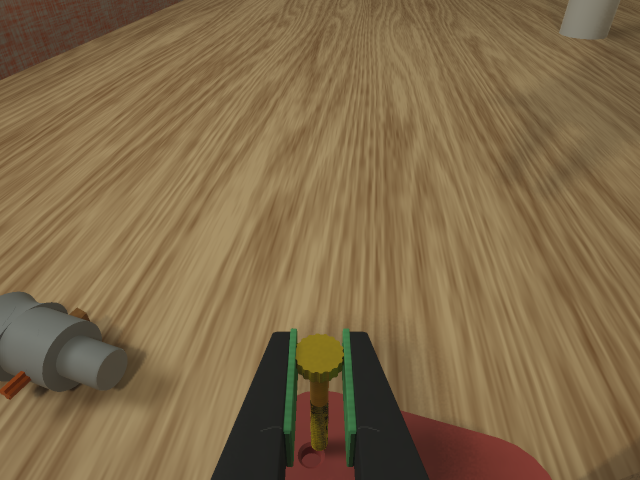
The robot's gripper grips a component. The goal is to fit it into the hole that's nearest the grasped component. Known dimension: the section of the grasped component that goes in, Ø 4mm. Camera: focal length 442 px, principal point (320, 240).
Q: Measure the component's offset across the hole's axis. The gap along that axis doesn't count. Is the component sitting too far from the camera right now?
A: Yes
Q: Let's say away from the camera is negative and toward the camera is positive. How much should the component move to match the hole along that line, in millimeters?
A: +2 mm
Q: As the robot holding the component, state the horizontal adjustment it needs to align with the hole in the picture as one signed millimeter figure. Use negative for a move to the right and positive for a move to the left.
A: +2 mm
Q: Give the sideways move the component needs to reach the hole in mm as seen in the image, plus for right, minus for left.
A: -2 mm
